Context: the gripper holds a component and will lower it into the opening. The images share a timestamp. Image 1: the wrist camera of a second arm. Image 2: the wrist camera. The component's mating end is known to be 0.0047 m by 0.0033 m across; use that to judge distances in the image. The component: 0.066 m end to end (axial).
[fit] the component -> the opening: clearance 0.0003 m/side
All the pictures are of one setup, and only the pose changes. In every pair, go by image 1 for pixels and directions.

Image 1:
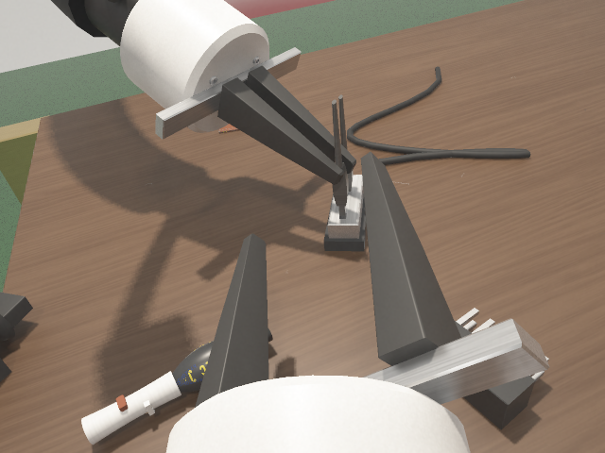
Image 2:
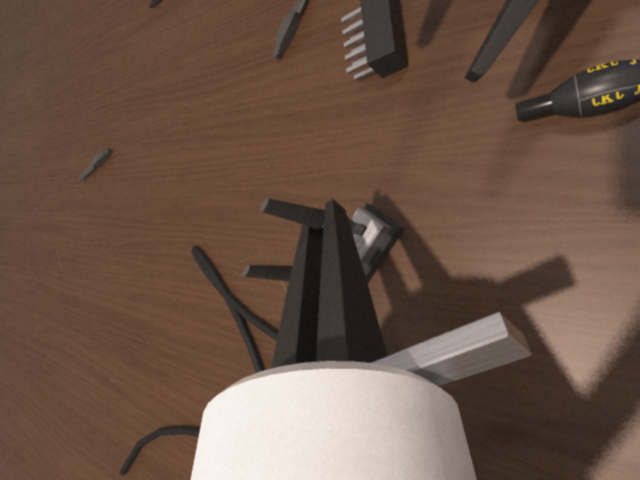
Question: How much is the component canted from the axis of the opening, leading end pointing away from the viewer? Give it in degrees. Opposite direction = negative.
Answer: -0.1
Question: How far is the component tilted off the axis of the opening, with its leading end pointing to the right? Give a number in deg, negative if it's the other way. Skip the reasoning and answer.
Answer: -0.1
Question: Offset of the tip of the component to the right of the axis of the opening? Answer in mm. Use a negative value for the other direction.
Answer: 0.0
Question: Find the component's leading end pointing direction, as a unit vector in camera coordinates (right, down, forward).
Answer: [0.12, 0.79, 0.60]

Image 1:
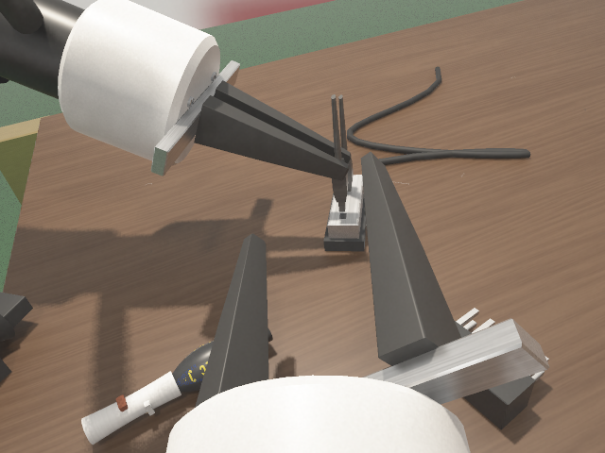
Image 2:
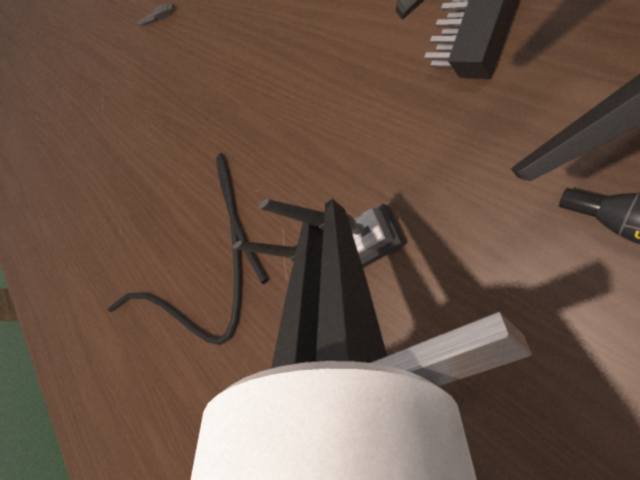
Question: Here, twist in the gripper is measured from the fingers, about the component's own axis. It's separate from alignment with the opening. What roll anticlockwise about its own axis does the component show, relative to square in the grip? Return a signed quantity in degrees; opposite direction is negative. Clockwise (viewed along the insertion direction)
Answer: 0.0
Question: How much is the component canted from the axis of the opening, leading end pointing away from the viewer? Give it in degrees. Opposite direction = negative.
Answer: 0.0
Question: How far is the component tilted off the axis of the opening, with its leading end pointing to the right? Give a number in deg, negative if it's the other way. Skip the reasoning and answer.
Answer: 0.0
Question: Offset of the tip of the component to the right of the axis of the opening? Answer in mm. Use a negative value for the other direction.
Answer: 0.0
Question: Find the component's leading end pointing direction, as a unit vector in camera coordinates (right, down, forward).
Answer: [0.12, 0.79, 0.60]

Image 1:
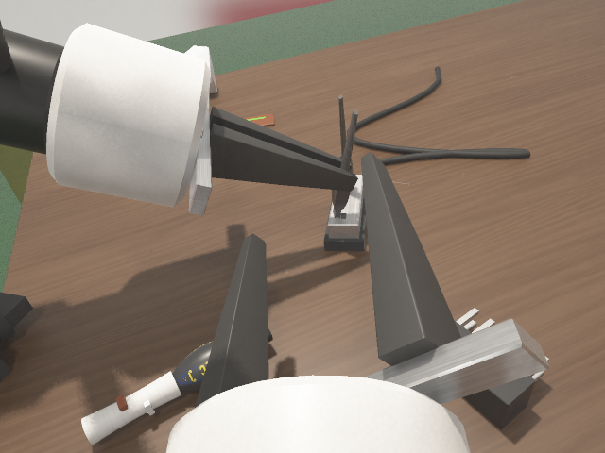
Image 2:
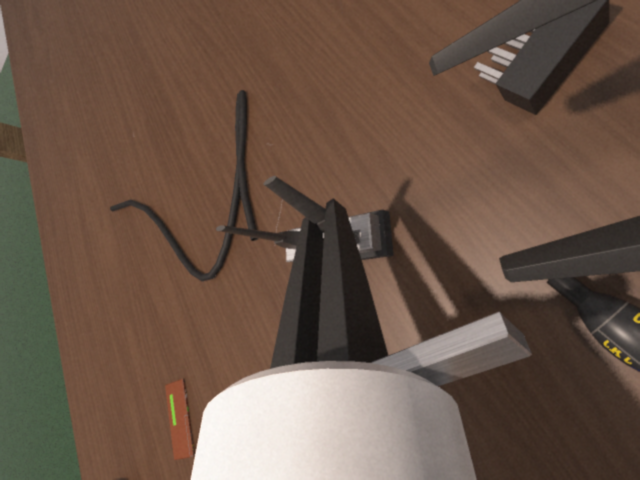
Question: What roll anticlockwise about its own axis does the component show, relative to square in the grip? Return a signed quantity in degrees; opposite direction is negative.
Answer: 0.7
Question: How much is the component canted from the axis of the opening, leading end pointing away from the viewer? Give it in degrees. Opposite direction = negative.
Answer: 6.7
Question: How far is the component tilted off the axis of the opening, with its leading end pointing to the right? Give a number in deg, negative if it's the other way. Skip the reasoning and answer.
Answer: -11.7
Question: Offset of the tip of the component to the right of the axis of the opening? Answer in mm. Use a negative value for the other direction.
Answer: -3.7
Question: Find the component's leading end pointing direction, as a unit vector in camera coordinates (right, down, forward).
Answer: [-0.08, 0.72, 0.69]

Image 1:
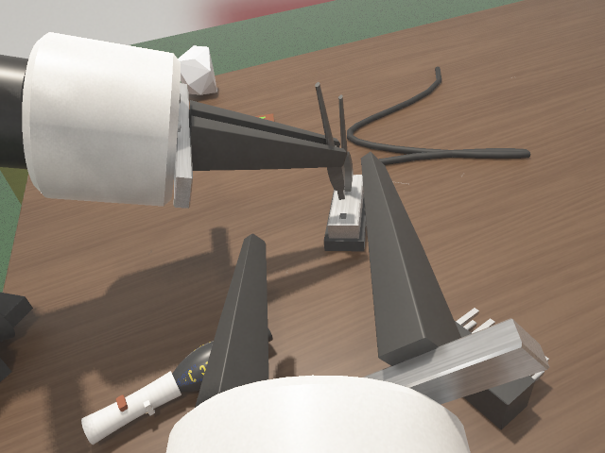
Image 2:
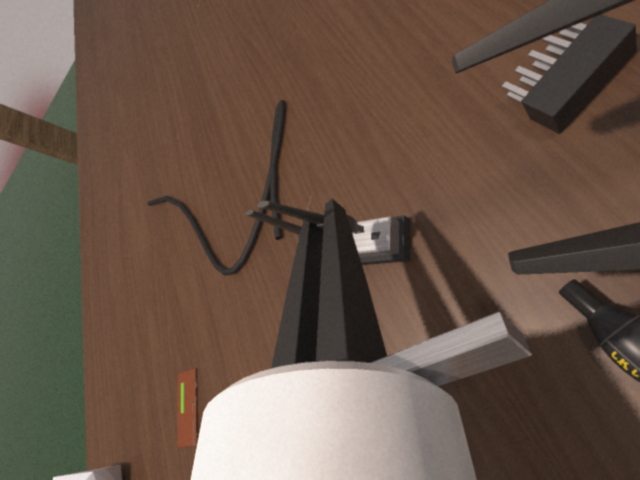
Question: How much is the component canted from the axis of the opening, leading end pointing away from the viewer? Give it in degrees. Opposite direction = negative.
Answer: 1.6
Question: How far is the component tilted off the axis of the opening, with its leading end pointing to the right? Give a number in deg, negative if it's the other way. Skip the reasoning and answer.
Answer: 6.5
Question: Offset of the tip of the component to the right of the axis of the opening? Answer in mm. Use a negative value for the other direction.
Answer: 0.4
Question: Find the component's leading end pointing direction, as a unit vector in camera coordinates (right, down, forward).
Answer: [0.23, 0.76, 0.61]
